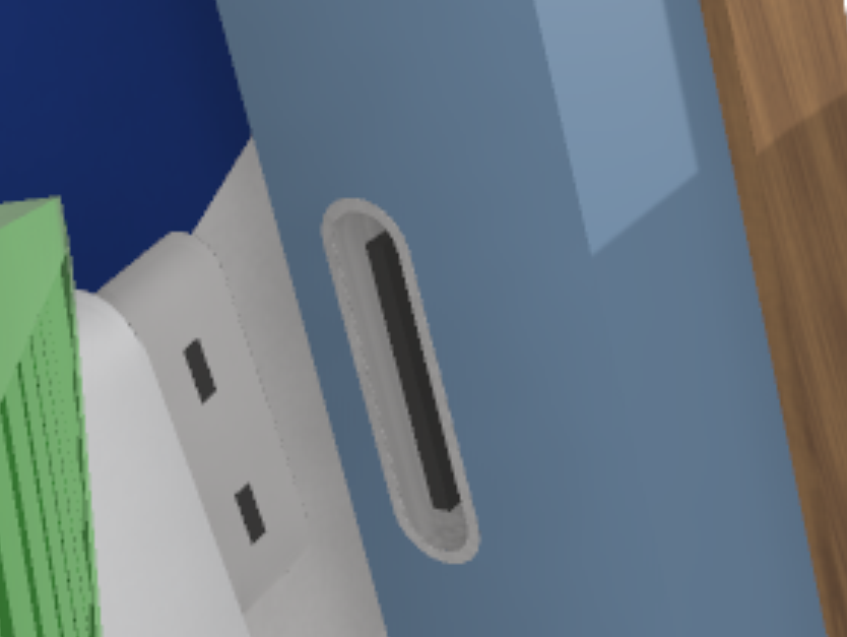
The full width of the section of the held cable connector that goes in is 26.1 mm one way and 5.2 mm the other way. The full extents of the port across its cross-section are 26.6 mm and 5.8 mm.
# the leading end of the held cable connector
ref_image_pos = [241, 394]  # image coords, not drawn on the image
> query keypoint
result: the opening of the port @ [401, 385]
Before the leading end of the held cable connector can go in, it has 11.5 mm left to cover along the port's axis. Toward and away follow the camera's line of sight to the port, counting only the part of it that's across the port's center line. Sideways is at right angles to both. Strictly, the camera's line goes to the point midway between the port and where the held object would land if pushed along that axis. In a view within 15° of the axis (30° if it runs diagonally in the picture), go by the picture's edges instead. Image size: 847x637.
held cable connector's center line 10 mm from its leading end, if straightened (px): [138, 467]
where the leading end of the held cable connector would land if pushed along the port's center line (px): [349, 318]
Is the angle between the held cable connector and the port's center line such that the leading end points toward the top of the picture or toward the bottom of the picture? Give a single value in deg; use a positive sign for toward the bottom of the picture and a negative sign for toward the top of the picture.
-6.0
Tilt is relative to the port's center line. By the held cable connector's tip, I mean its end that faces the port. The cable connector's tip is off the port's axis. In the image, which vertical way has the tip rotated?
Up
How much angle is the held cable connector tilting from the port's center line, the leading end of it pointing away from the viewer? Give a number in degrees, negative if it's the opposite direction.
-3.9
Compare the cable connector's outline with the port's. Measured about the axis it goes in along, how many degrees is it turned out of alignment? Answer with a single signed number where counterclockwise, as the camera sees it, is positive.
-4.0 degrees
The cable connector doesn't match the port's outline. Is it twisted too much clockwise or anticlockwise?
clockwise
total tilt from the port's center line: 7.1°
